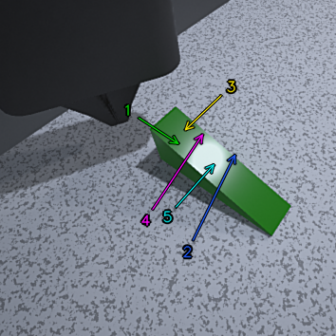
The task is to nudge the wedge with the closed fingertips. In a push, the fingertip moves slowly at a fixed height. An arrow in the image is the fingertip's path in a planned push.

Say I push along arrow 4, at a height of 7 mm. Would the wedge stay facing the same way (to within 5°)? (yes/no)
no

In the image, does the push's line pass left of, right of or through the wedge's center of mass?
Left of it

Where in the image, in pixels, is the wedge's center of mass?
[205, 162]

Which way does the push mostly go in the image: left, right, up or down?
up

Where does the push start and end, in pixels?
From [152, 209] to [202, 134]
